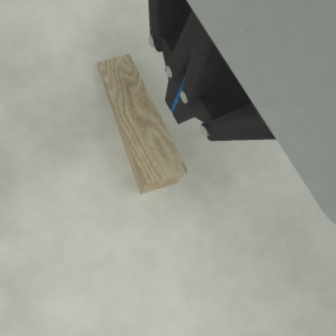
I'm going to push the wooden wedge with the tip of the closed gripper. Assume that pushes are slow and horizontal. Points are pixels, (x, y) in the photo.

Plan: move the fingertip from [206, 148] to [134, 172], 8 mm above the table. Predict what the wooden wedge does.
It slides, and turns clockwise by about 40° (seen from above).
